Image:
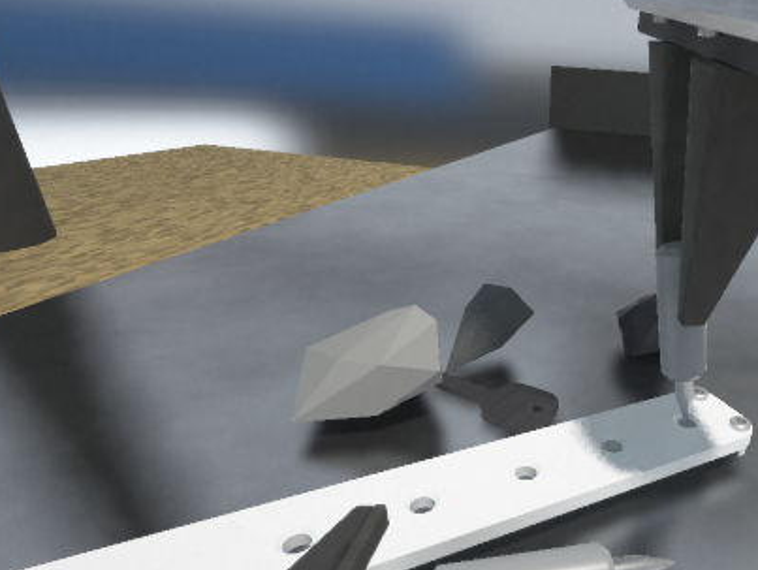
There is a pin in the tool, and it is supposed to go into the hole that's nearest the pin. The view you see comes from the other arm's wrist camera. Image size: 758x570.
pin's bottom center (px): x=685, y=420
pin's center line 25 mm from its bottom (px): x=682, y=350
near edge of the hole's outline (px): x=686, y=425
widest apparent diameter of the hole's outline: 20 px
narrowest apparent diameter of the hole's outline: 10 px
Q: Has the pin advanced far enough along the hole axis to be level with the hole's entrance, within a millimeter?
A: yes
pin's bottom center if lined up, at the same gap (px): x=687, y=419
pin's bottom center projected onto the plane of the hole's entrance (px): x=685, y=421
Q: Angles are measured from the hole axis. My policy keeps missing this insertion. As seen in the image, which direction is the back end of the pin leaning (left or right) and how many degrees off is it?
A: Left, 11 degrees
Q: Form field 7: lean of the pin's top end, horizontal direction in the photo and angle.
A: Left, 11°
